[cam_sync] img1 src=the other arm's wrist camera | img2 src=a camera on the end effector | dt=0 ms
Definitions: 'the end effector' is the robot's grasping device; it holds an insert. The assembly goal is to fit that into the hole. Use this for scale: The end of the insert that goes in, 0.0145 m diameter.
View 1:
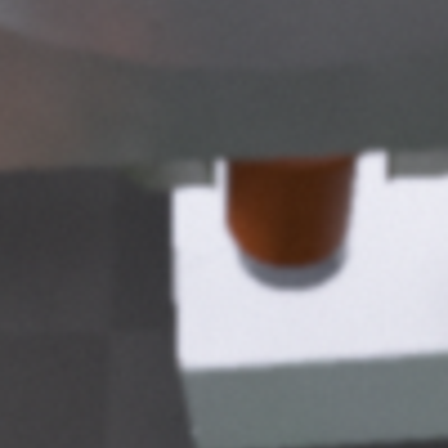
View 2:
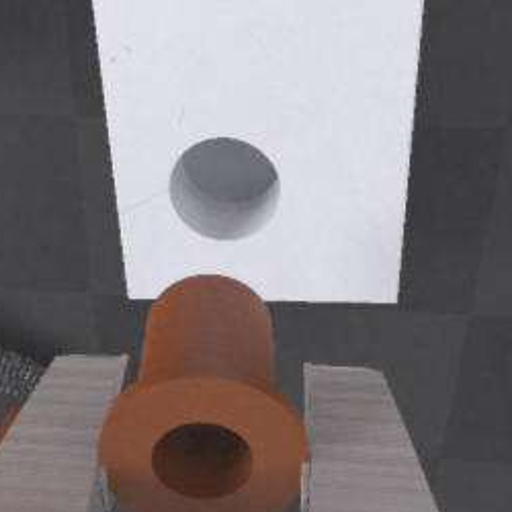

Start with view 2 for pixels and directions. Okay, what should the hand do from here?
Tilt the insert's tail end 4 degrees to the left, pivoting on its tip. Shift the insert 1.7 mm to the left and 8.8 mm nearer to the camera. Then guide it straight in.
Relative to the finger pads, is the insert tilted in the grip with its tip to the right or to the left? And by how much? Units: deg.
Left, 5 degrees
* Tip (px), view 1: [288, 215]
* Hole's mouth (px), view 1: [293, 242]
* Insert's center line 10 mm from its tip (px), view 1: [291, 160]
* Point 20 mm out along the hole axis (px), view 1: [285, 143]
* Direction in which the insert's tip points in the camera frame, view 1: [-0.10, 0.42, 0.90]
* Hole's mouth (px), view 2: [224, 191]
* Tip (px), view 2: [209, 327]
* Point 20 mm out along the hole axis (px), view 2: [207, 266]
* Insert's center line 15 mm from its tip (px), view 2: [205, 410]
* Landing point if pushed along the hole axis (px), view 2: [224, 251]
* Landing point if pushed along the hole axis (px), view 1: [294, 303]
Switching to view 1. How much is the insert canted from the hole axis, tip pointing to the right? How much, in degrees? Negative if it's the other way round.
-5
